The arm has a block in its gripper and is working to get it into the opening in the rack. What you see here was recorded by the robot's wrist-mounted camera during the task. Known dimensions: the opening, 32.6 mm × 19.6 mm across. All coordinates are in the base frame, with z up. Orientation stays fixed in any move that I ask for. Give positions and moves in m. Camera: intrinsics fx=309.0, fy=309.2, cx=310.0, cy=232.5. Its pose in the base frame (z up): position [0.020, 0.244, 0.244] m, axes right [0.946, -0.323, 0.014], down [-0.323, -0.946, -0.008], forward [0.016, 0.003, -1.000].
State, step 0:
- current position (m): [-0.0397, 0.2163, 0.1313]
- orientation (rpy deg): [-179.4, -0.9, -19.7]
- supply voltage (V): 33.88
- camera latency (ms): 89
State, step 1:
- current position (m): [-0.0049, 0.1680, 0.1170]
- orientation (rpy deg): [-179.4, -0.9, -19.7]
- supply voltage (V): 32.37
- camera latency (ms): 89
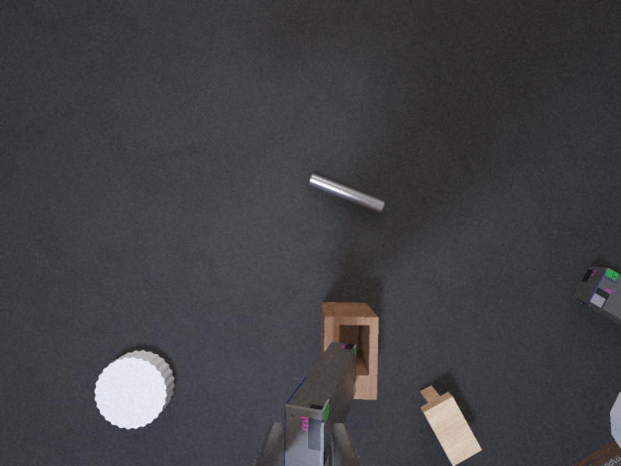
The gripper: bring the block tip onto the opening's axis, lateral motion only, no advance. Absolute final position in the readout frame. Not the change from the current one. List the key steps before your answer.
Now at [-0.0049, 0.1680, 0.1170]
Move by [0.0096, 0.0057, 0.0000]
x: -0.0049 + 0.0096 = 0.0047
y: 0.1680 + 0.0057 = 0.1737
z: 0.1170 + 0.0000 = 0.1170
Answer: [0.0047, 0.1737, 0.1170]
